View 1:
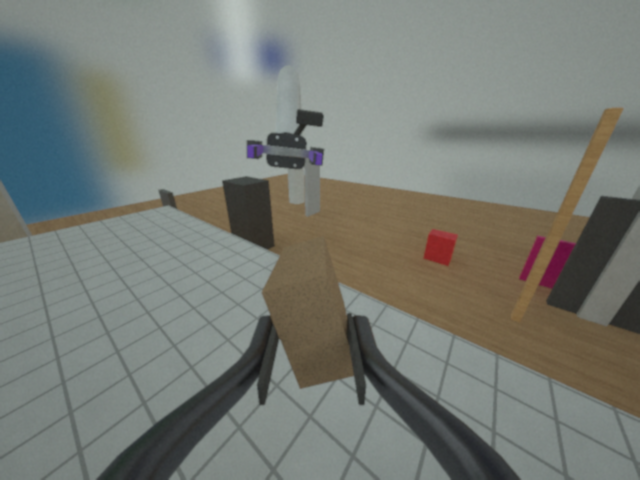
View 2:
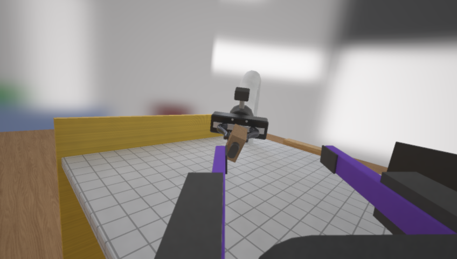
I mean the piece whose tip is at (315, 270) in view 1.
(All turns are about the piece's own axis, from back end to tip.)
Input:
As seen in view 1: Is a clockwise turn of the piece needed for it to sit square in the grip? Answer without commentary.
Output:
Yes
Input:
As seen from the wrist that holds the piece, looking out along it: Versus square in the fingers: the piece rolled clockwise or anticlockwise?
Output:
Anticlockwise
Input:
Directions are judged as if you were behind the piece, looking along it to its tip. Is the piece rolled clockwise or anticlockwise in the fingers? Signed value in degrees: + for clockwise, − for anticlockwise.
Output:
-17
